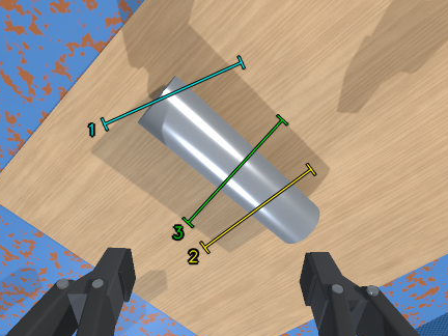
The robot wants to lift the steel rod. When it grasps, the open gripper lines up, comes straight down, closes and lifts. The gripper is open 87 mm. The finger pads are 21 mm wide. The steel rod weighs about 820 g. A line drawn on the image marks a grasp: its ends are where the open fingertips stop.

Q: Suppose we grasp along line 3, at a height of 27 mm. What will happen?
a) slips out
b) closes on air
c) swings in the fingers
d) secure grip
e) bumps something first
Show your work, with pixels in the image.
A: Open fingertips: [188, 222] and [282, 120]
Way in: clear.
The fingers overlap it by 7 mm from their tips.
They meet a corner or a slope.
That's too steep for friction to hold.
Answer: a
